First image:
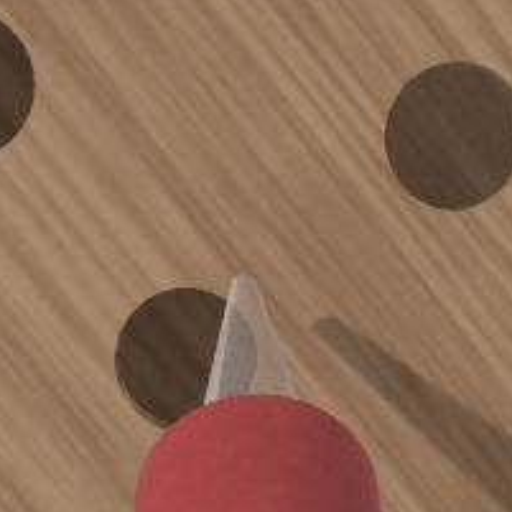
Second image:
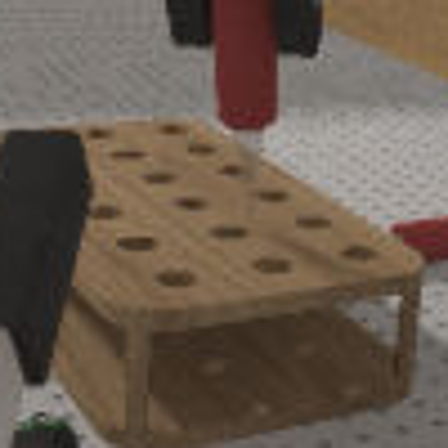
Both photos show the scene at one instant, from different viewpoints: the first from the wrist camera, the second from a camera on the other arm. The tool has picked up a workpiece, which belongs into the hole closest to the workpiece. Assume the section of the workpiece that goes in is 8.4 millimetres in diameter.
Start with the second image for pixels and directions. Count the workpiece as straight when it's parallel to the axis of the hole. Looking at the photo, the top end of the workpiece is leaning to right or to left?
left
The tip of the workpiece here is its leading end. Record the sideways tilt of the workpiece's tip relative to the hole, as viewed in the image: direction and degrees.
Right, 4°
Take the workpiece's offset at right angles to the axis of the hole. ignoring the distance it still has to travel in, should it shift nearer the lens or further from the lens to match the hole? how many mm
nearer the lens, 4.2 mm
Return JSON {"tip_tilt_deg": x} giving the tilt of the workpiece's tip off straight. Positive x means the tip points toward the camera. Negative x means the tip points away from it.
{"tip_tilt_deg": -21}
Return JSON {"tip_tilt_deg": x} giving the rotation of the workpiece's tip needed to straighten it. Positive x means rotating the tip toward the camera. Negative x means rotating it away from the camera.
{"tip_tilt_deg": 21}
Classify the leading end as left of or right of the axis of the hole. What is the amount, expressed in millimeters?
5.0 mm right
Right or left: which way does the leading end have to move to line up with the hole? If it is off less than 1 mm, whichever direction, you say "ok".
left
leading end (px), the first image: [243, 285]
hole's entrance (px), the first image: [186, 360]
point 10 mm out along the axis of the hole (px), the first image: [184, 372]
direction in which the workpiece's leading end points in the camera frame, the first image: [-0.04, -0.57, 0.82]
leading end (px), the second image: [250, 212]
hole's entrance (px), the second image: [229, 232]
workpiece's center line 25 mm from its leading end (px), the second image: [247, 131]
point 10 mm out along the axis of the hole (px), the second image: [230, 194]
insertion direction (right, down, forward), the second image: [-0.08, 0.95, 0.31]
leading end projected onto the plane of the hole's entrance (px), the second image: [249, 228]
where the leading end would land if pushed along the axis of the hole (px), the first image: [243, 282]
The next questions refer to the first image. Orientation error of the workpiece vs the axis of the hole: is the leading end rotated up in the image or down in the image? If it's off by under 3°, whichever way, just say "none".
up
